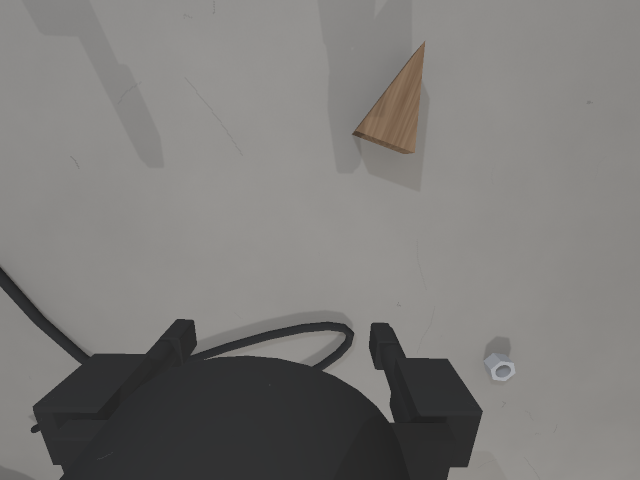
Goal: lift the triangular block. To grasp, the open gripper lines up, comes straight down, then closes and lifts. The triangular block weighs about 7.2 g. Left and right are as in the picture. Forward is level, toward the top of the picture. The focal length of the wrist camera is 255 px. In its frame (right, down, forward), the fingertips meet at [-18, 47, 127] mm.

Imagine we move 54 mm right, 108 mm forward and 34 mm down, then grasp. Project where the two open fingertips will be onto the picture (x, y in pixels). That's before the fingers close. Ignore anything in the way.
[304, 106] and [472, 112]

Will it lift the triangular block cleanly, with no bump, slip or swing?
Yes.

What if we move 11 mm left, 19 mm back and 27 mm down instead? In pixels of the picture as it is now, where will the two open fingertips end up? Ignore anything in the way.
[202, 330] and [341, 332]

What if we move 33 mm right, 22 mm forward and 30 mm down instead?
[271, 267] and [417, 270]

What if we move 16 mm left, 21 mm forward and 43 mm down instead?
[196, 260] and [332, 263]

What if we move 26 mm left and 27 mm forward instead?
[130, 283] and [316, 287]
